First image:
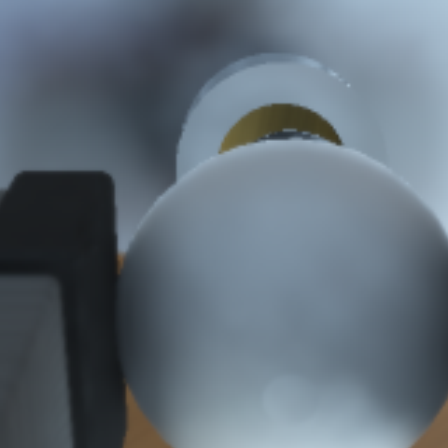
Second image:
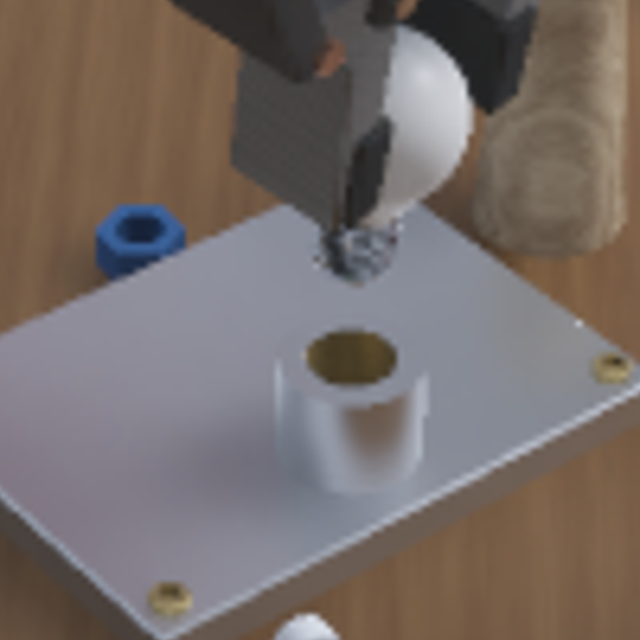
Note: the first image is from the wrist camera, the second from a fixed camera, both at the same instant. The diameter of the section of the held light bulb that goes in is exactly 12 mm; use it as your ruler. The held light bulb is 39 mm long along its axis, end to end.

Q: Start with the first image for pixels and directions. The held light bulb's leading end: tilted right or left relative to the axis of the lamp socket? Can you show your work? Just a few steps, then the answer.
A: Leading end at (291, 190)
30 mm back along its center line: (290, 335)
If it were straight, that would be at (312, 263)
The difference has a component of 20.9 px left
At about 14.65 px/mm, that's 20.9 / 14.65 = 1.4 mm
Its tail end leans asin(1.4 / 30) = 3° that way, so its leading end points right
=> Right
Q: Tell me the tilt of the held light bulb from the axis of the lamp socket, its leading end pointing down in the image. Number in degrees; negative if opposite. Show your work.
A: Leading end at (291, 190)
30 mm back along its center line: (290, 335)
If it were straight, that would be at (312, 263)
The difference has a component of 73.7 px down in the image
At about 14.22 px/mm, that's 73.7 / 14.22 = 5.2 mm
Its tail end leans asin(5.2 / 30) = 10° that way, so its leading end points up in the image
=> -10
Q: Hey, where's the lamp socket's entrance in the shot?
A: (282, 168)
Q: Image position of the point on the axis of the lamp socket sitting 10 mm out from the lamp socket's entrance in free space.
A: (286, 183)
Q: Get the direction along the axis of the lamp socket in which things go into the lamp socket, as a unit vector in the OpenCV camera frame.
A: [-0.05, -0.21, 0.98]
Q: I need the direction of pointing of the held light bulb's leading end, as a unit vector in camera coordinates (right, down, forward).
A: [0.00, -0.38, 0.93]
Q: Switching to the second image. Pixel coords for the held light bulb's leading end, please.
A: (351, 256)
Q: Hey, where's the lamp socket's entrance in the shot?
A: (351, 358)
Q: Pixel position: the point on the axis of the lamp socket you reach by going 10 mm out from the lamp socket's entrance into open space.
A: (353, 303)
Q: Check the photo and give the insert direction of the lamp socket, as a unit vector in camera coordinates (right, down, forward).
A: [-0.01, 0.71, 0.70]
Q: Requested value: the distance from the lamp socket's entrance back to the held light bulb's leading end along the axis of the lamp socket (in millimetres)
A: 18.2
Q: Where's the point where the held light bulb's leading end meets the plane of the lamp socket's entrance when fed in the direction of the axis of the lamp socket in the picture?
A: (348, 356)
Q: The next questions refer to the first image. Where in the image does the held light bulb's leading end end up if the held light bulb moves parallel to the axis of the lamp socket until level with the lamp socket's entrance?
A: (282, 162)
